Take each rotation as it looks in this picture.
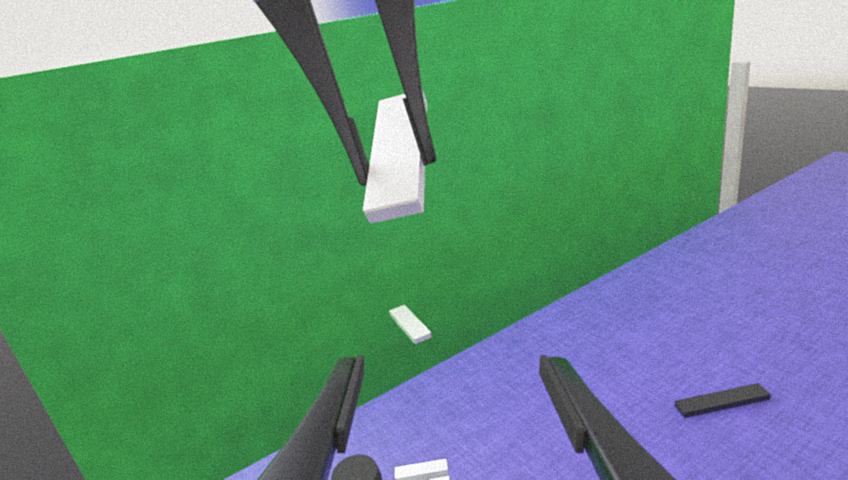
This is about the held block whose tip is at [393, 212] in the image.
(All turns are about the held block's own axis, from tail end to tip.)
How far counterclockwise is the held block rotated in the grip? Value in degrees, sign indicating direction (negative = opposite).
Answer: -2
